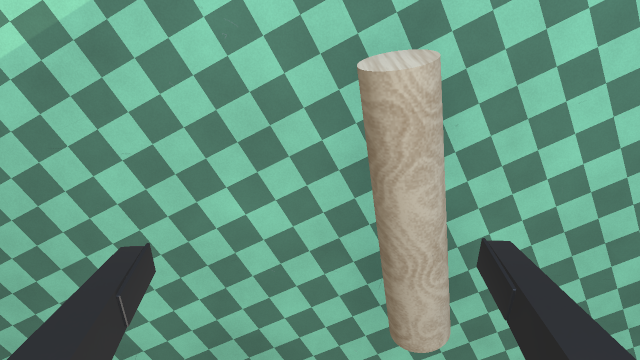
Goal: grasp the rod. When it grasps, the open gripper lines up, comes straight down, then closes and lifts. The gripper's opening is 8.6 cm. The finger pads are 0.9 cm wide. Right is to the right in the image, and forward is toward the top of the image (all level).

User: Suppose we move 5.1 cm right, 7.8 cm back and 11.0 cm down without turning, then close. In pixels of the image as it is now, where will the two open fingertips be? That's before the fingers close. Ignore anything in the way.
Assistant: [328, 250] and [479, 248]

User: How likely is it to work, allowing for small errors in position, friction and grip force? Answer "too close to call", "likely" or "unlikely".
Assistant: likely

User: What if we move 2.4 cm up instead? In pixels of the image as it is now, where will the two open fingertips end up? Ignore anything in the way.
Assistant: [116, 326] and [516, 320]

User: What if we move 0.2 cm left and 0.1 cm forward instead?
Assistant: [143, 253] and [470, 248]
